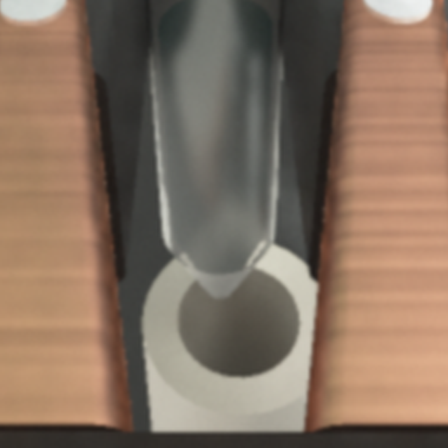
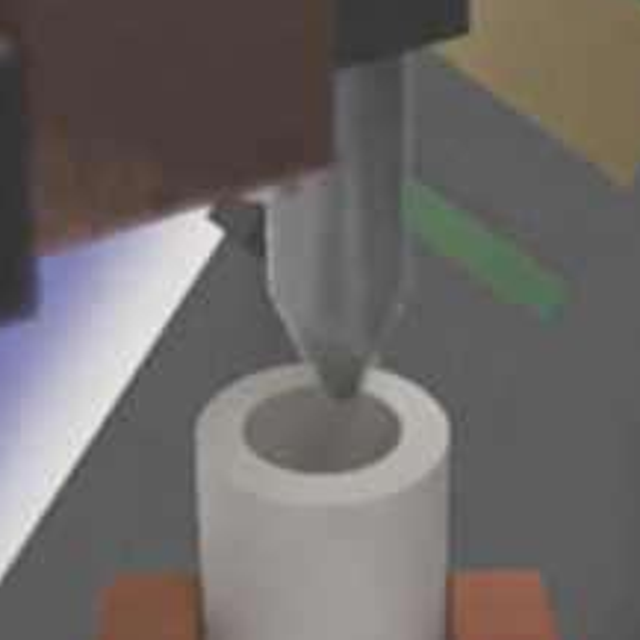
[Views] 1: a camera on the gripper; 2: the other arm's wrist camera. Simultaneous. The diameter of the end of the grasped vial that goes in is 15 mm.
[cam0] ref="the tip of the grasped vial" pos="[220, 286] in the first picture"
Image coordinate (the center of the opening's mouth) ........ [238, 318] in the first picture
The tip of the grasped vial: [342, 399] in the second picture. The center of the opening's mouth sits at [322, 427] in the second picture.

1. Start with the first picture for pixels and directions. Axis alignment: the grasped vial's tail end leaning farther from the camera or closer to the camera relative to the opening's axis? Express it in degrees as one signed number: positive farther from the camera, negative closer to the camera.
0
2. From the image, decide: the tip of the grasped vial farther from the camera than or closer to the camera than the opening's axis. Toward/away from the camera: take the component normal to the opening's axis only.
farther
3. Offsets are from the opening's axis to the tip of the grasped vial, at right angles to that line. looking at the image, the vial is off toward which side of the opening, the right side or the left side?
the left side
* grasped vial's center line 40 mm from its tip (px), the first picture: [216, 76]
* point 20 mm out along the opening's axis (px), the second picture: [320, 253]
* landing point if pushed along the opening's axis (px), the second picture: [342, 402]
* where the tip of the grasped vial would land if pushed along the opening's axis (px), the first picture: [220, 288]
